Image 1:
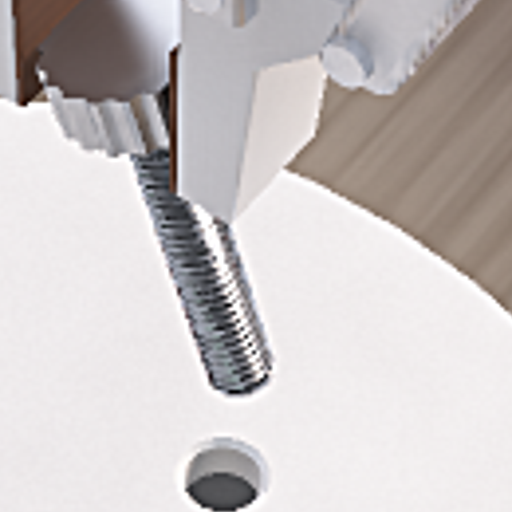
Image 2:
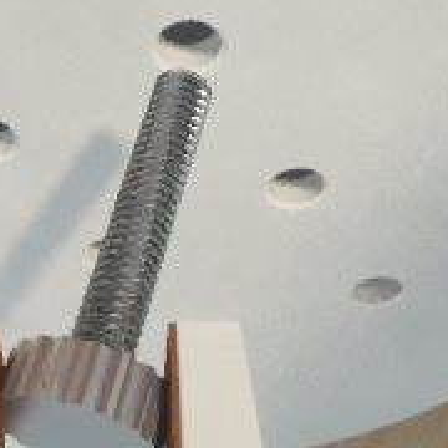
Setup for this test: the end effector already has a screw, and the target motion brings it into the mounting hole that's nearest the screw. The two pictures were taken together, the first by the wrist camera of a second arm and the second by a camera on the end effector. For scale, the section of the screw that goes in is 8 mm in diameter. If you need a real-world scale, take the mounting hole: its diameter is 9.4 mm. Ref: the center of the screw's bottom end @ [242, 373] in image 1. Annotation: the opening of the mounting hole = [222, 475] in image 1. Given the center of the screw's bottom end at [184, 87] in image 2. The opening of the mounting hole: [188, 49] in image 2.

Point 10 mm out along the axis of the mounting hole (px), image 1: [224, 425]
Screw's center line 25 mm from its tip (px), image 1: [190, 220]
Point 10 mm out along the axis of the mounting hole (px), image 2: [190, 99]
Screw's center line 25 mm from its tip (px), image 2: [135, 241]
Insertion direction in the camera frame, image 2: [0.02, -0.81, 0.59]
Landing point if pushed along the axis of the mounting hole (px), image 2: [181, 21]
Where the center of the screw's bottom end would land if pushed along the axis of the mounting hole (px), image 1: [239, 440]
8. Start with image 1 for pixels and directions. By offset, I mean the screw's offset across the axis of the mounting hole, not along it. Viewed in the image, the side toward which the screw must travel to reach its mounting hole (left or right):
Left
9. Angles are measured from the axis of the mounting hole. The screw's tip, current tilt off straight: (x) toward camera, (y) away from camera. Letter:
x
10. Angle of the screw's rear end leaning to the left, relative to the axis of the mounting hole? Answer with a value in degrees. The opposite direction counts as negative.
14.9
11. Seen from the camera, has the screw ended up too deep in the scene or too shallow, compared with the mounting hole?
Too deep
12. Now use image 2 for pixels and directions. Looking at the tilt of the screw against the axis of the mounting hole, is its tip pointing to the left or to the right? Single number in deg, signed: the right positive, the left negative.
15.2
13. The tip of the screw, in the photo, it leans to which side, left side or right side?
right
